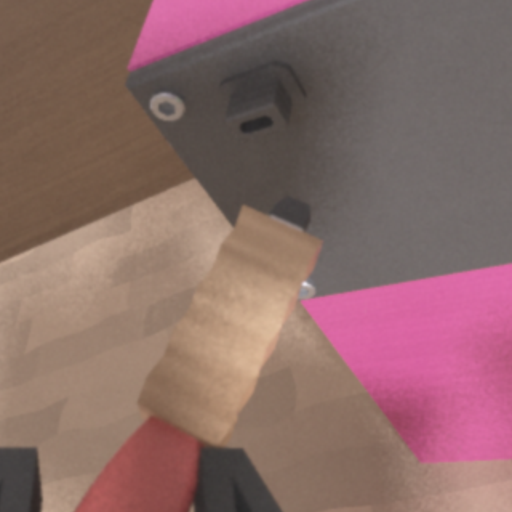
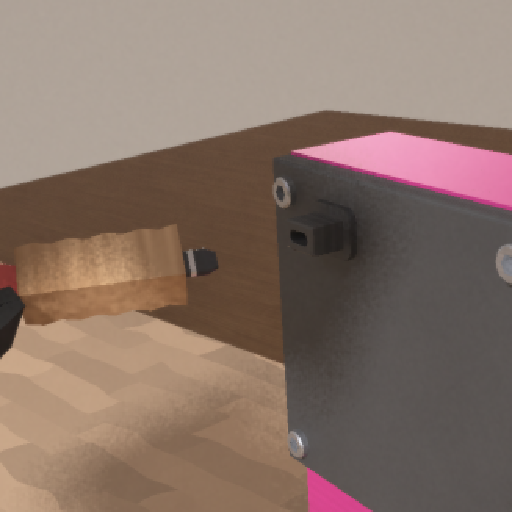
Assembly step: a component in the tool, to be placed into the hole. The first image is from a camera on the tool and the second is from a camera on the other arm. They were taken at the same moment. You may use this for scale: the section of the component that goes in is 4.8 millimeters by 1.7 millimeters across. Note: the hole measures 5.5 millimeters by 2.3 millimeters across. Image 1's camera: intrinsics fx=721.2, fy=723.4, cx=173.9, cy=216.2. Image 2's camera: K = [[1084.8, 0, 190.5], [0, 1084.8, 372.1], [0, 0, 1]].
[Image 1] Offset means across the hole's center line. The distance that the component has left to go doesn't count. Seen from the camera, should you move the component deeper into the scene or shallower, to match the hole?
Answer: Deeper

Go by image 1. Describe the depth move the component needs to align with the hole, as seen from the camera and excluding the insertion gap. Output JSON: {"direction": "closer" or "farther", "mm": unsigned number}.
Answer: {"direction": "farther", "mm": 8.1}

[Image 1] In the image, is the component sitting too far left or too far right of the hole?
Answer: Right

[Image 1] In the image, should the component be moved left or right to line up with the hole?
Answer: Left

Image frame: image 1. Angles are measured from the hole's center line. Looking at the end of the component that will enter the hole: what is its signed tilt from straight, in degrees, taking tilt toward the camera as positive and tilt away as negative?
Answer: 12.8°

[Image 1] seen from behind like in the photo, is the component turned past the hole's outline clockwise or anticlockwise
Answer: clockwise

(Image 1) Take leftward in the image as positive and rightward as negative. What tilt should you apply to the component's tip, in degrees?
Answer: 17.4°

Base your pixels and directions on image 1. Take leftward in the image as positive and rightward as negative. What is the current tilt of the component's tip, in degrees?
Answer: -17.4°
